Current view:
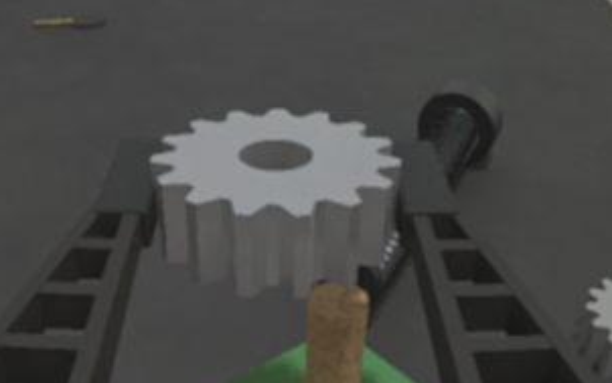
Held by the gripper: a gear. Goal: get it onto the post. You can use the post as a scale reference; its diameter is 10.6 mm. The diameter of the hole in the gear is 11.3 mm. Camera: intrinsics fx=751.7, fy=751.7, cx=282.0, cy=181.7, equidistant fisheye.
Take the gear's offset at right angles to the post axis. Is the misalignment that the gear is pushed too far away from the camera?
No
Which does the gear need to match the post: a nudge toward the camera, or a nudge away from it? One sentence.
It needs a nudge away from the camera.
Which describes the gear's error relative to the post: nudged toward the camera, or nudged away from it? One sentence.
It's nudged toward the camera.
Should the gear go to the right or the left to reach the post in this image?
The right
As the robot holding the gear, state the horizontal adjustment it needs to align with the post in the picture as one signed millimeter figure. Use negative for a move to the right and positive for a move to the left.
-11 mm
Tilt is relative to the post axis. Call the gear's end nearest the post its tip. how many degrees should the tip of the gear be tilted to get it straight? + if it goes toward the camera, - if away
-2.1°
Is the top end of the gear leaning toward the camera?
No
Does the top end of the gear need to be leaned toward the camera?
Yes
